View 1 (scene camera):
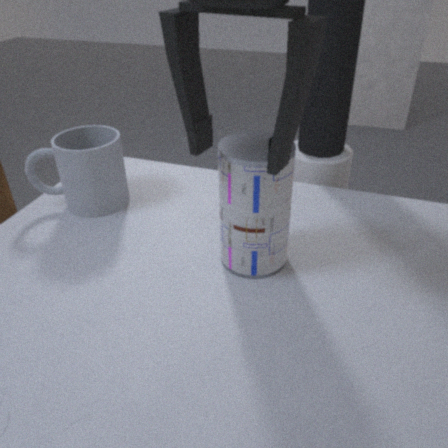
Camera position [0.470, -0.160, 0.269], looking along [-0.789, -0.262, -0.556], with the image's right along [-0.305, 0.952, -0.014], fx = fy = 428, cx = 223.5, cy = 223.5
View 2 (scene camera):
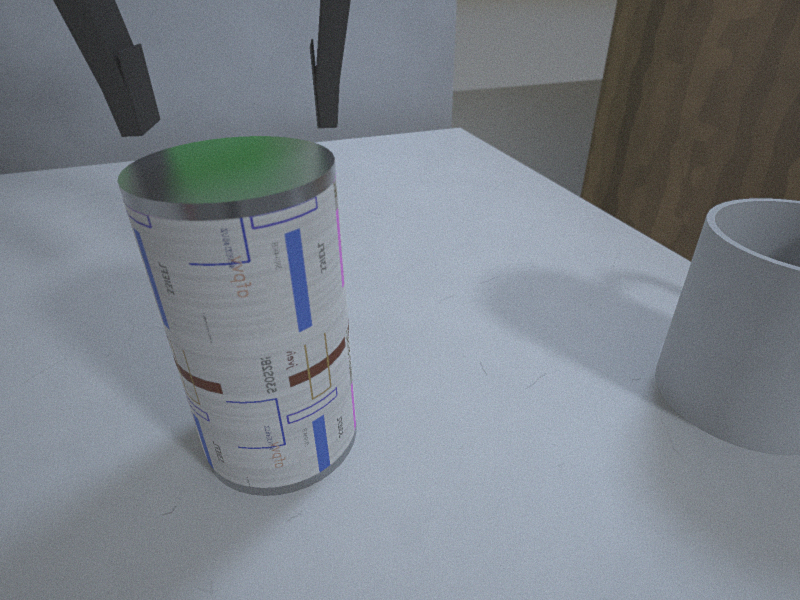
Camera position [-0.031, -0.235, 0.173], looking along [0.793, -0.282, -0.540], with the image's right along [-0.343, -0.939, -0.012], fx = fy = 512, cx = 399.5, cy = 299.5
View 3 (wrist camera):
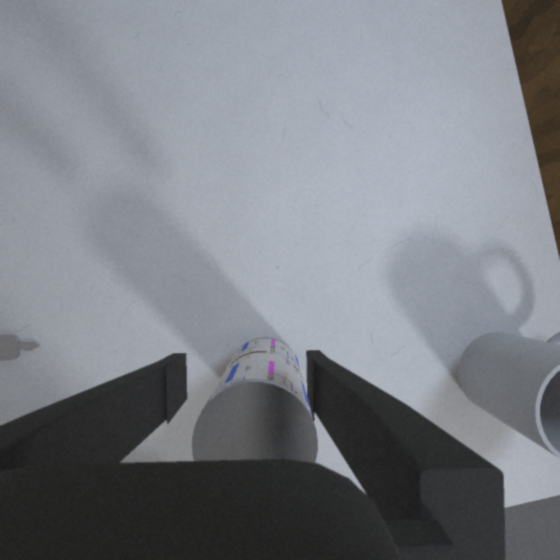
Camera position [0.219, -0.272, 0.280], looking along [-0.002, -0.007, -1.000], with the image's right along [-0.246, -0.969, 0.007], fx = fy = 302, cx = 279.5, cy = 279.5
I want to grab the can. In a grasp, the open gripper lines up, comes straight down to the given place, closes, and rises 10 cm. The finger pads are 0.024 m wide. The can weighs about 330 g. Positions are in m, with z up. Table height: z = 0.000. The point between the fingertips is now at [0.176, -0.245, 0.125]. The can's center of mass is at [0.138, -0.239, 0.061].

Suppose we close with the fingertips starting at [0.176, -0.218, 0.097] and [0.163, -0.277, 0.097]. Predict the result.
It slips out as the fingers close.
